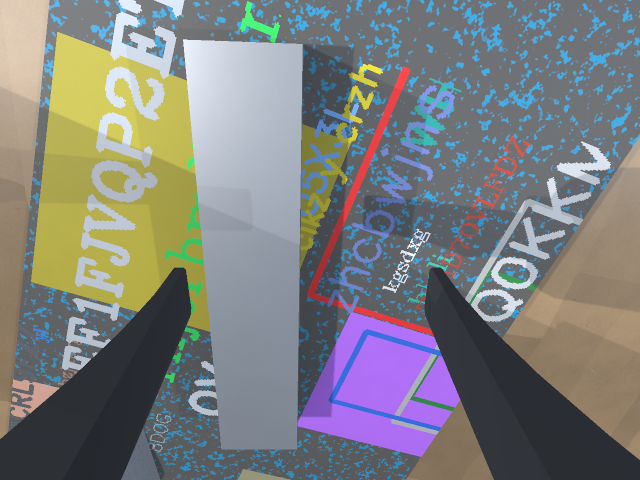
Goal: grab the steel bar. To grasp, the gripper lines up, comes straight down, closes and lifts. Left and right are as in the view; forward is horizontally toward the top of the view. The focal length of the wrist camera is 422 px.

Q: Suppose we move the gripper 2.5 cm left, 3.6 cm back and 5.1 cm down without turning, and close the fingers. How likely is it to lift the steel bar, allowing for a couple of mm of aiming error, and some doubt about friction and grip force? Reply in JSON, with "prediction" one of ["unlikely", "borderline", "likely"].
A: {"prediction": "borderline"}
